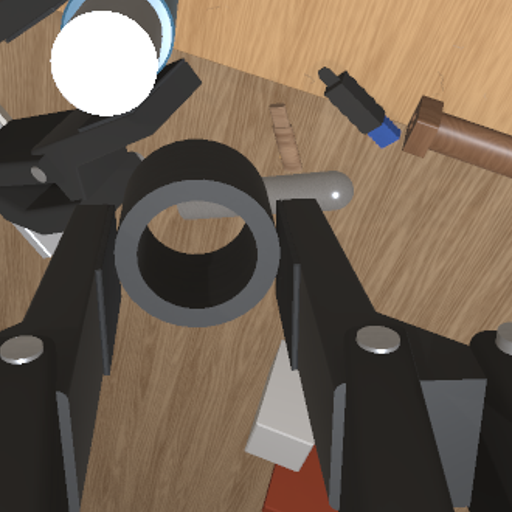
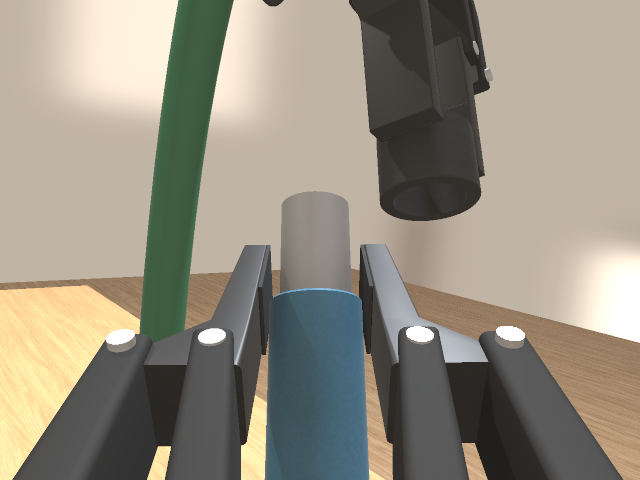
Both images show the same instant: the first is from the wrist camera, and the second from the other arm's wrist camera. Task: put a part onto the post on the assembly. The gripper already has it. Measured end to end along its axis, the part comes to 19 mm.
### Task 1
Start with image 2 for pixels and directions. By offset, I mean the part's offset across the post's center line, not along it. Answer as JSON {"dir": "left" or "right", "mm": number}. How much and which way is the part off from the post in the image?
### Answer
{"dir": "right", "mm": 30}
